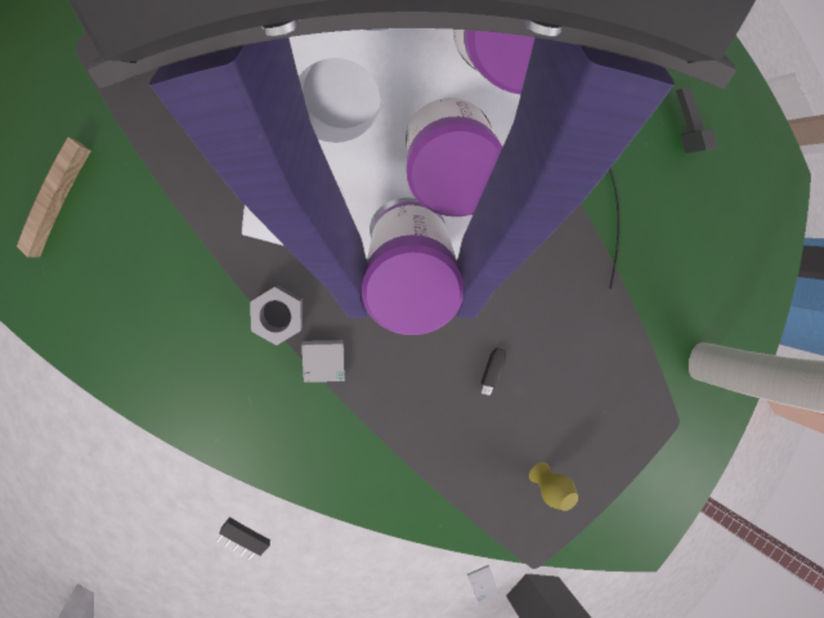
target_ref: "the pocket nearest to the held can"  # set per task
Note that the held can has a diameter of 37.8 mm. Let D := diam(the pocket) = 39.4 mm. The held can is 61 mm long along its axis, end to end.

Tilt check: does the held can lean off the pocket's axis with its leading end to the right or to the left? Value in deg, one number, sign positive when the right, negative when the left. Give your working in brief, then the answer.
Leading end at [409, 236]
50 mm back along its center line: [412, 281]
If it were straight, that would be at [409, 305]
The difference has a component of 2.6 px to the right
At about 2.52 px/mm, that's 2.6 / 2.52 = 1.0 mm
Its back end leans asin(1.0 / 50) = 1° that way, so its leading end points to the left
So: -1

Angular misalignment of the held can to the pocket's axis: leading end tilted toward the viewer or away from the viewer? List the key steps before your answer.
If it were straight, the held can would be seen about 34° from end-on
It's seen about 21° from end-on
Its back end leans 34 - 21 = 13° toward the viewer, so its leading end points away from the viewer
So: away
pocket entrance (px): [407, 231]
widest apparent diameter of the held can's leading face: 66 px
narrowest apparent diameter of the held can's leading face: 61 px
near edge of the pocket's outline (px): [407, 197]
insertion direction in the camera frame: [0.00, -0.71, 0.70]
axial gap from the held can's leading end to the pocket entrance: 4.1 mm
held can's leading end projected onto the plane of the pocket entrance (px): [409, 231]
